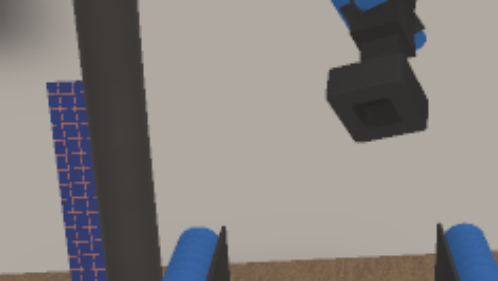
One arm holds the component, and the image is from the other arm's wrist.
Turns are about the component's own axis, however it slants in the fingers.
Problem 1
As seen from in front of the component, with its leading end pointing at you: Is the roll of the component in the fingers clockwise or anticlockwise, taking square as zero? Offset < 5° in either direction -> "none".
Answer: Anticlockwise
